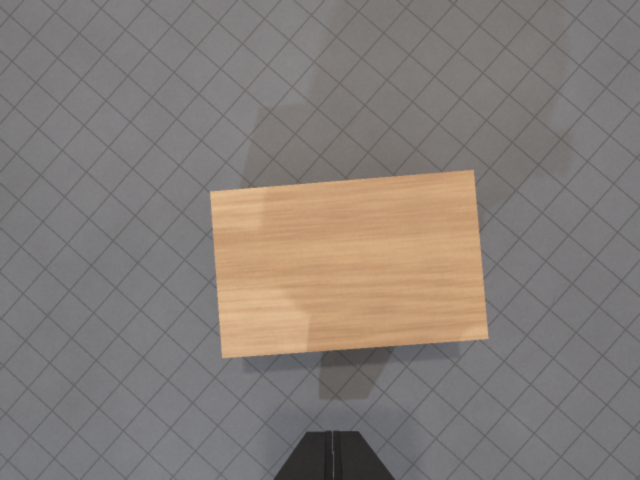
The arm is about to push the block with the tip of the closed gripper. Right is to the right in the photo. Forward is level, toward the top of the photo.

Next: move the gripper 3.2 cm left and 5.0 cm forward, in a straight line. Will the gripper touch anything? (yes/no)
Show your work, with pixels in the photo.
Path of the gripper's tip: (332, 440) to (242, 299)
Height above the table: 1.1 cm to 1.1 cm
After 3.4 cm, a finger hits the block at (233, 356).
Answer: yes
